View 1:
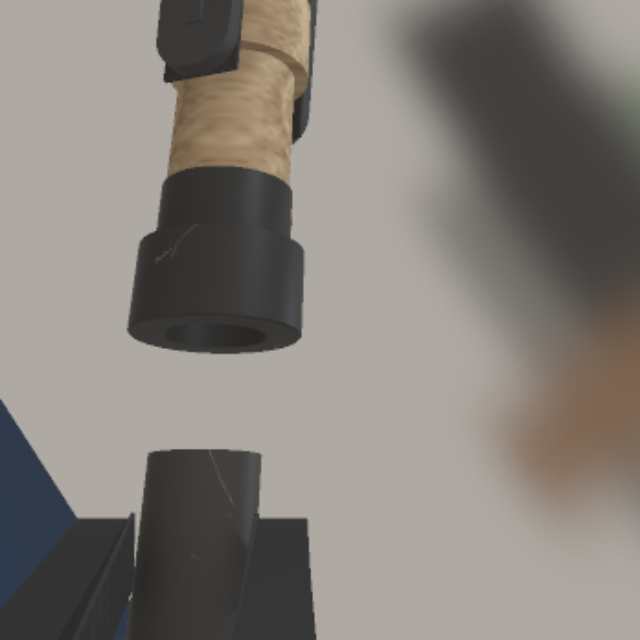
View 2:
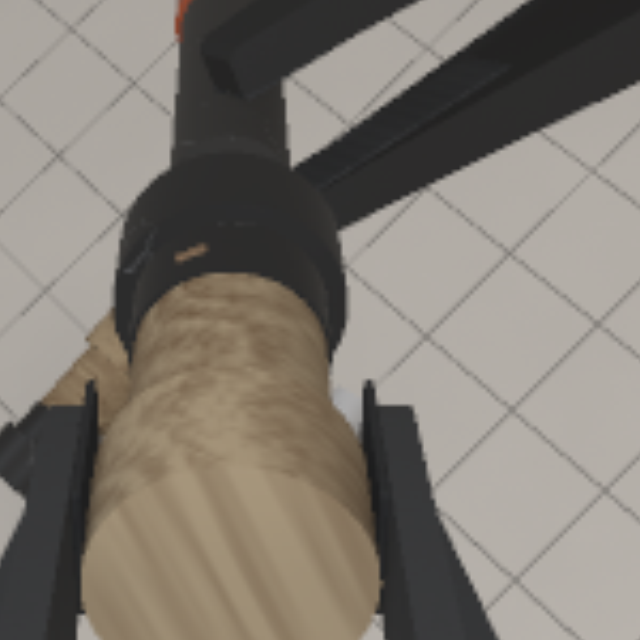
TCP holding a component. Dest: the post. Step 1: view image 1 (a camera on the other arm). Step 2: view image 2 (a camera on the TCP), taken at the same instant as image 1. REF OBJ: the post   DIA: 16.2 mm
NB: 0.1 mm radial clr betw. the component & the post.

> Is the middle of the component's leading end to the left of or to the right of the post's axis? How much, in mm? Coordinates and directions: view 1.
0 mm
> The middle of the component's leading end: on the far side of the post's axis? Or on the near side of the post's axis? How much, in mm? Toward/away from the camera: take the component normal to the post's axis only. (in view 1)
0 mm
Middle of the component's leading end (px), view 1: (215, 336)
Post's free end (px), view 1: (205, 454)
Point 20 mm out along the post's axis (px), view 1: (217, 317)
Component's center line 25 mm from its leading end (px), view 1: (228, 187)
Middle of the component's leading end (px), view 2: (230, 253)
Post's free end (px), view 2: (230, 193)
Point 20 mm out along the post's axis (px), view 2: (230, 265)
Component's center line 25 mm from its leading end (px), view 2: (230, 362)
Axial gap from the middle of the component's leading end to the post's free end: 17 mm
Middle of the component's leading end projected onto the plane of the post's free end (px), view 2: (230, 193)
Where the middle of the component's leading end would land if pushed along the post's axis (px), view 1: (205, 454)
